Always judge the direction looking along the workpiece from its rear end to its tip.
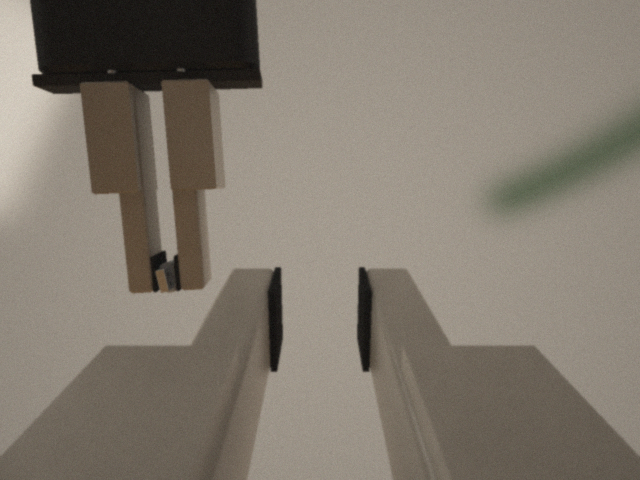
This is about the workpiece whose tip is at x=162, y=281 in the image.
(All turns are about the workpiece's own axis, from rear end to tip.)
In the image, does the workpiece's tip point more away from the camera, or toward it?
Toward
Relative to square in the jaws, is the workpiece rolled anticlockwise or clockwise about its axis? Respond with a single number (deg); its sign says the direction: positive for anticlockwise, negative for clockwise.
-10
